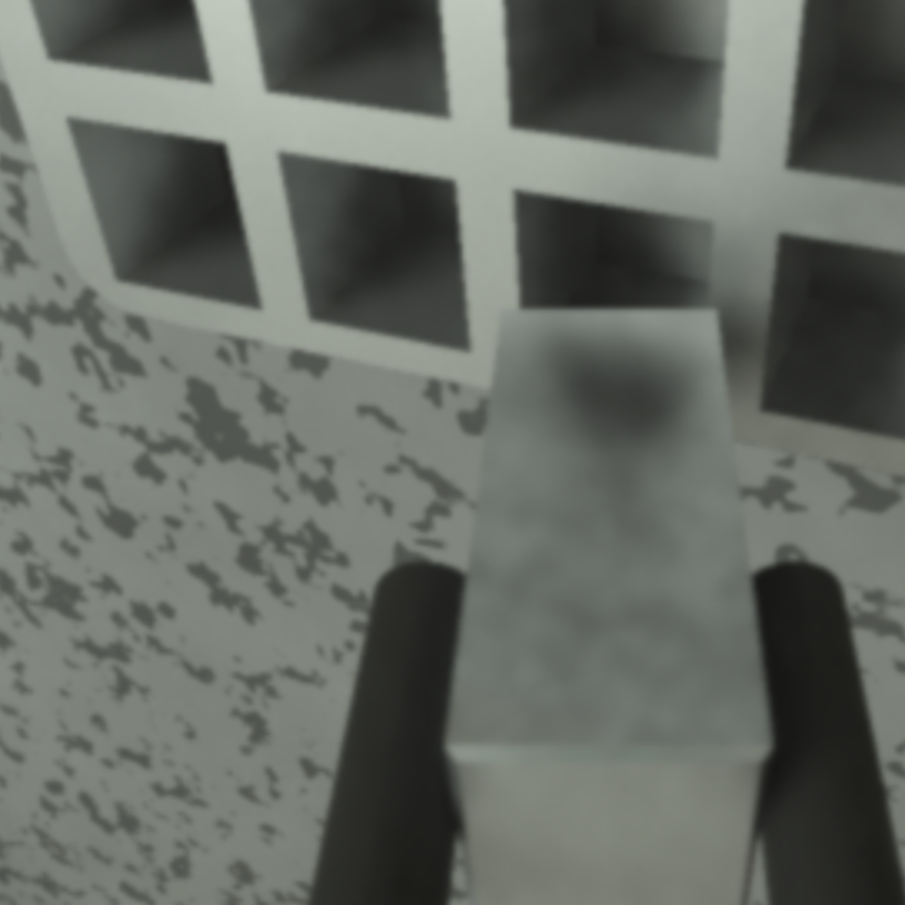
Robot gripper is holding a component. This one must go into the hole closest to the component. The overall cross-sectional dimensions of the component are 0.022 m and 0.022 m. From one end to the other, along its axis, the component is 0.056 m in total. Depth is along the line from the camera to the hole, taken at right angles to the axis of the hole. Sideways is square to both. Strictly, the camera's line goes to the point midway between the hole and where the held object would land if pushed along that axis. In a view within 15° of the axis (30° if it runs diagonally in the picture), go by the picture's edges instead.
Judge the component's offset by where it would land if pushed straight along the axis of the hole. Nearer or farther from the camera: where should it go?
nearer
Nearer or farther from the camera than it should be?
farther
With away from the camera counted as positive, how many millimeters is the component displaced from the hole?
2.8 mm
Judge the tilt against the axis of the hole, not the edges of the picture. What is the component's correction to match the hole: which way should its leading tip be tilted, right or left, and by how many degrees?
Right, 18 degrees
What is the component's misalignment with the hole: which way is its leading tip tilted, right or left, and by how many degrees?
Left, 18 degrees
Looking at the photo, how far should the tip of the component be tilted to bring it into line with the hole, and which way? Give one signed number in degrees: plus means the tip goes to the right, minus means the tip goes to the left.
18°
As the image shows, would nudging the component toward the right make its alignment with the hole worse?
Yes
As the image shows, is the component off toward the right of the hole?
Yes
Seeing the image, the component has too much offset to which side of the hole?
The right
